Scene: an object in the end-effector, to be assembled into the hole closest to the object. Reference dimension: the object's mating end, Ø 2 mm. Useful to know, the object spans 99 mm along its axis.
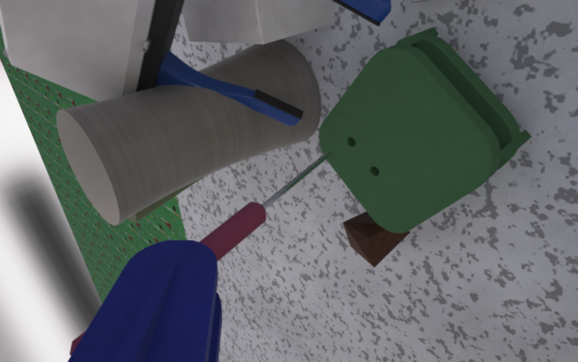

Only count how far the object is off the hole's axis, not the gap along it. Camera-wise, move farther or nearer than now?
Farther
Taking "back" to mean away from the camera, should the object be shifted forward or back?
back
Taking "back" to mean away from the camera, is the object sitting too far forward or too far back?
too far forward
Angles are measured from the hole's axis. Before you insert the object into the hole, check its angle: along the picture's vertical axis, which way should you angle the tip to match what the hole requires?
Down
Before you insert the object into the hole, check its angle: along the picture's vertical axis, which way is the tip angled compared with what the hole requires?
Up
